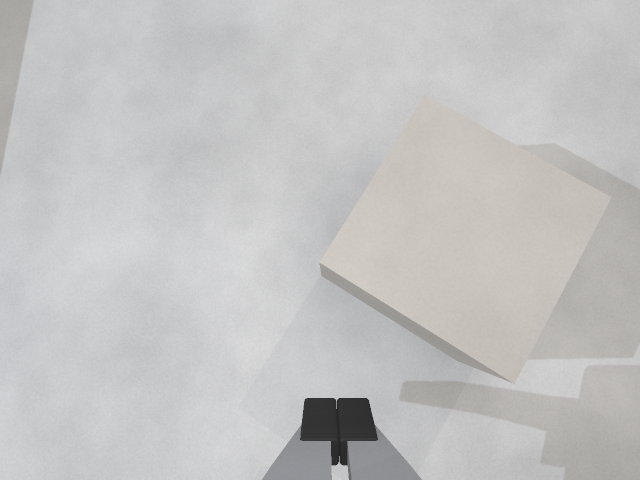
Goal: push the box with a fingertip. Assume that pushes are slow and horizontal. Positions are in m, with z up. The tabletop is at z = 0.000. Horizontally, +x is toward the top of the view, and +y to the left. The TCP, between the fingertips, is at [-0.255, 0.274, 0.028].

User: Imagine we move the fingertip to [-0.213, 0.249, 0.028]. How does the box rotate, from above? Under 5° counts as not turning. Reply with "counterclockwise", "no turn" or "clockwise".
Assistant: no turn

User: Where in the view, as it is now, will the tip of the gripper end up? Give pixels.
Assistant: [403, 289]

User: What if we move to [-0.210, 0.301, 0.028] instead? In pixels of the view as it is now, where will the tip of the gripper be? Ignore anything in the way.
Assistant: [263, 281]

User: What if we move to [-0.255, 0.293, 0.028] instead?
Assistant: [283, 408]
